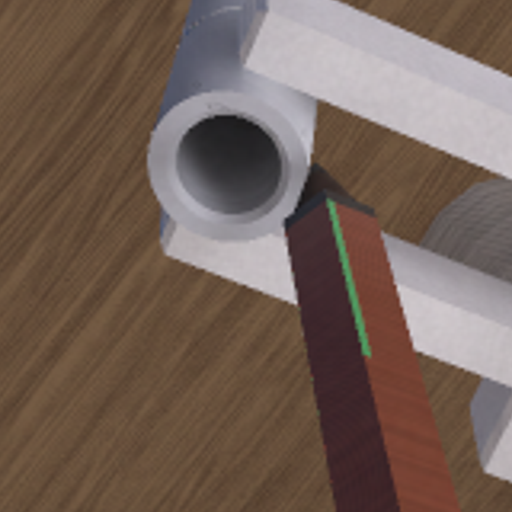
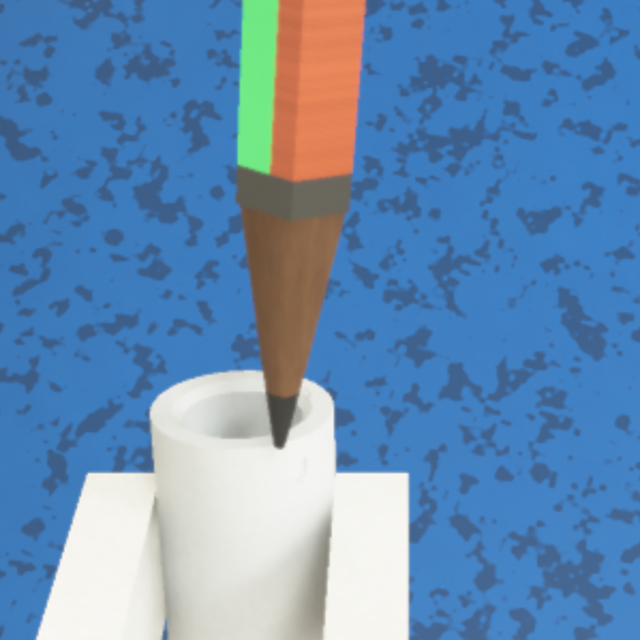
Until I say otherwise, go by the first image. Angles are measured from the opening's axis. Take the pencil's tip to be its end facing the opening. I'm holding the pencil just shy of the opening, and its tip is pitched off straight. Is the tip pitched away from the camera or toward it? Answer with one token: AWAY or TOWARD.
AWAY

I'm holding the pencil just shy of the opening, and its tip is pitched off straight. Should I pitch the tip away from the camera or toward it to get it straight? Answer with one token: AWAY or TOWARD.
TOWARD

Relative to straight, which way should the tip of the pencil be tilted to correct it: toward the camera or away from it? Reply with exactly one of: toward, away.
toward

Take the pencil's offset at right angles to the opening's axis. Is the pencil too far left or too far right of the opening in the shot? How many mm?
Right, 8.9 mm

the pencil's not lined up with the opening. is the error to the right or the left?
to the right

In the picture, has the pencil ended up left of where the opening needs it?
No

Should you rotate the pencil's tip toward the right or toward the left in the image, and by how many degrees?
Toward the right, 6°

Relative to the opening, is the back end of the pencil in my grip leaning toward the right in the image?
Yes

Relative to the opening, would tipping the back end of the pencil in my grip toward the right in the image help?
No
